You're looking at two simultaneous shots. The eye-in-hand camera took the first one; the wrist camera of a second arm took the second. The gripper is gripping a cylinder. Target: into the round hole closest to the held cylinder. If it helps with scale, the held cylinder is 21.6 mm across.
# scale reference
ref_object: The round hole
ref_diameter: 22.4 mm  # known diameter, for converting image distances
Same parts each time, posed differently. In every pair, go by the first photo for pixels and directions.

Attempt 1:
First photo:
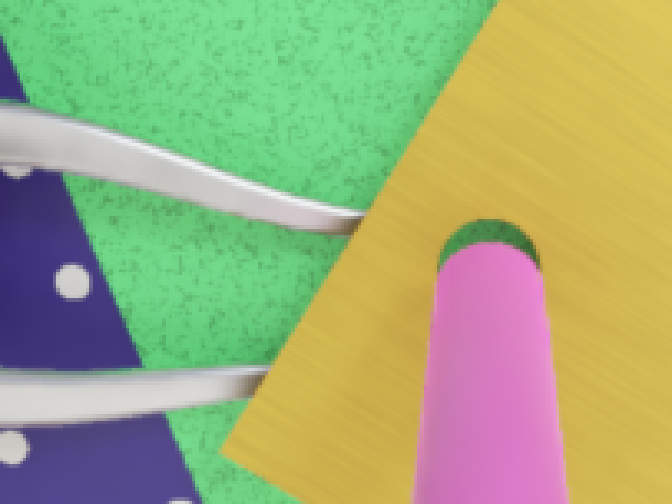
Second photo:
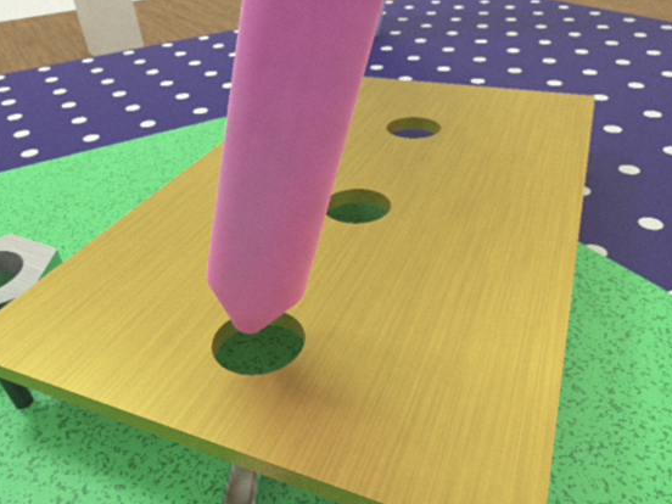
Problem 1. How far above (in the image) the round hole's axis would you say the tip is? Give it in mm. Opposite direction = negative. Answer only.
1.8
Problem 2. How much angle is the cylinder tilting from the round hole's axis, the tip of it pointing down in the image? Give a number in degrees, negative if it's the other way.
-16.5
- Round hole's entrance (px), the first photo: [489, 269]

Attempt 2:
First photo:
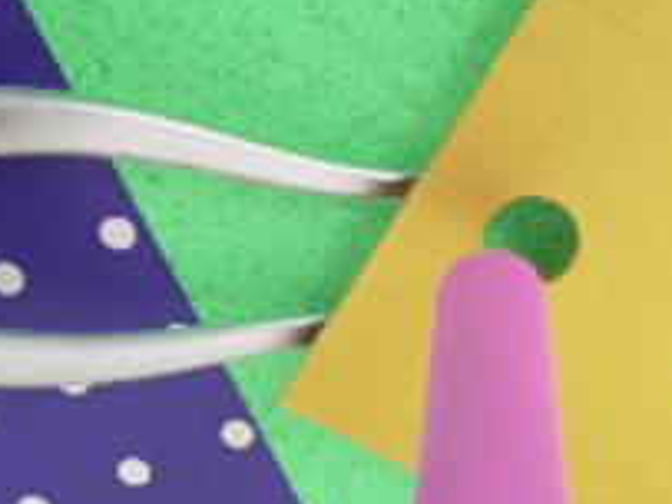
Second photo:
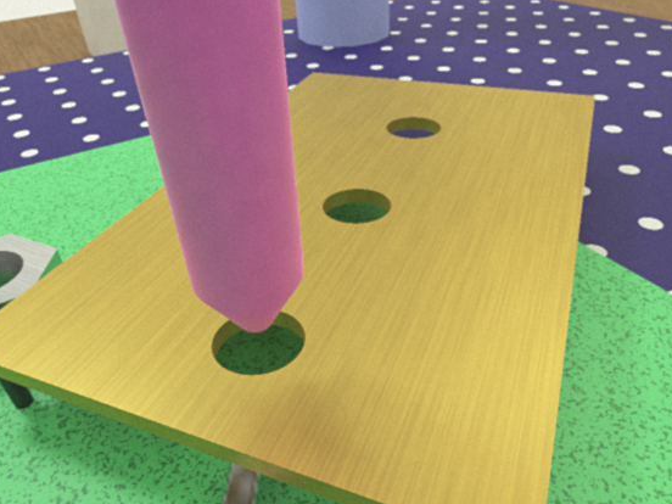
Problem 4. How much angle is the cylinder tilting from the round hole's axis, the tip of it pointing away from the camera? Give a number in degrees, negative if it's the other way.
0.3
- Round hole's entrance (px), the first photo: [530, 242]

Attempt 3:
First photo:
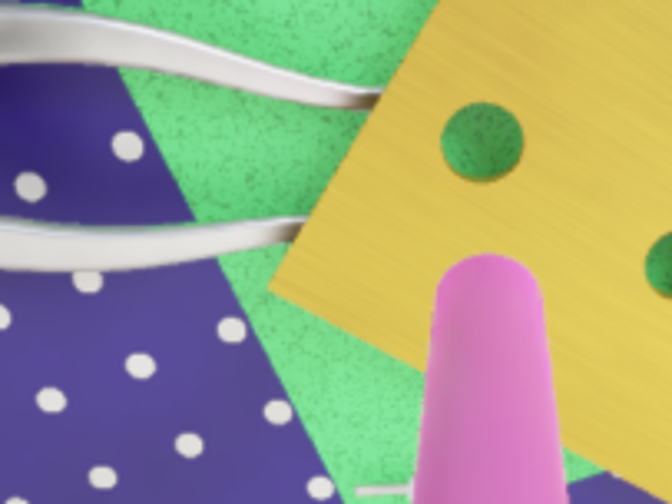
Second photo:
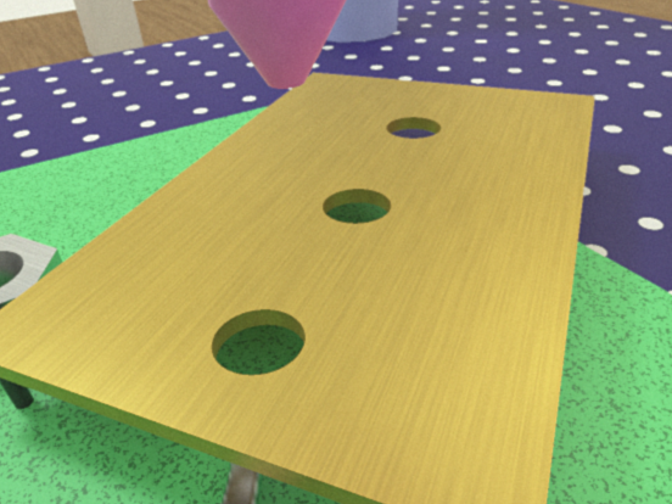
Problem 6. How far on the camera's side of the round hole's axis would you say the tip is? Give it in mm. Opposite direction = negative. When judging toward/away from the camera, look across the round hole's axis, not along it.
-12.1
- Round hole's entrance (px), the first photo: [482, 143]

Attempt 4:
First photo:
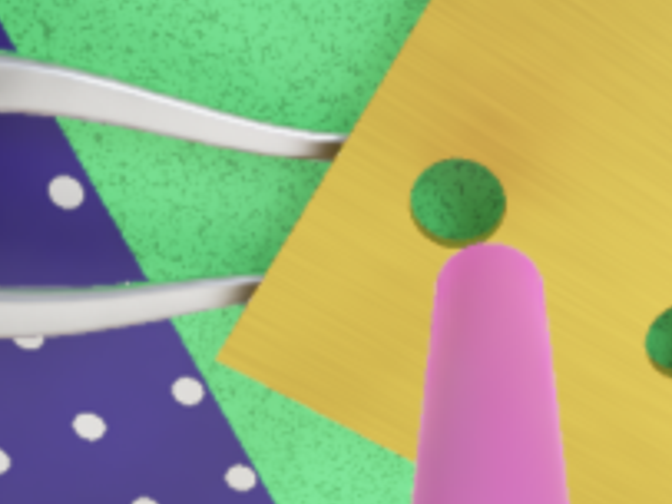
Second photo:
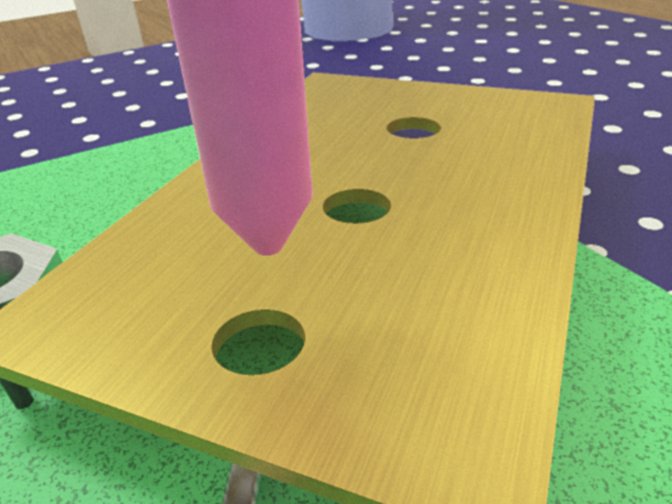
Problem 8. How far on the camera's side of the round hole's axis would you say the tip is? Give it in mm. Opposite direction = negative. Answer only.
-5.1
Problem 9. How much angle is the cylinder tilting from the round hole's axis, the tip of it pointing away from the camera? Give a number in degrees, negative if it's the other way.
0.0
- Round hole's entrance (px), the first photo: [457, 204]
